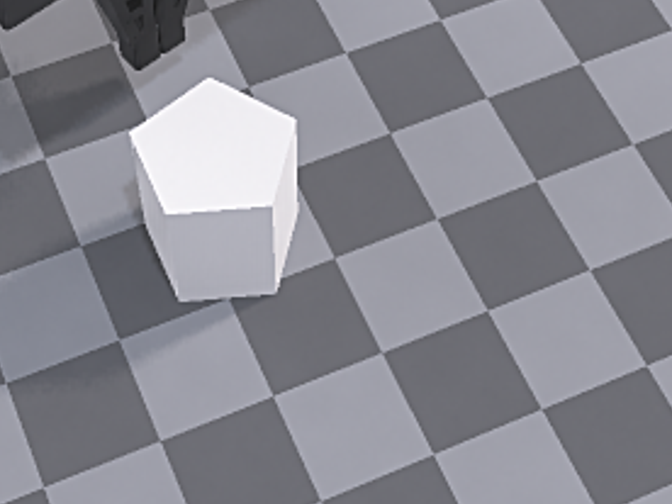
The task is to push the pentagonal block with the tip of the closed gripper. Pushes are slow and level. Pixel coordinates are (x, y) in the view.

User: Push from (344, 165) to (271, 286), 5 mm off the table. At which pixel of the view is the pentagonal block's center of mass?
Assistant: (219, 196)

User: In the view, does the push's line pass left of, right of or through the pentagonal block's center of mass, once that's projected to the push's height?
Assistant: Right of it

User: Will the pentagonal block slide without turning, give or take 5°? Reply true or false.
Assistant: false
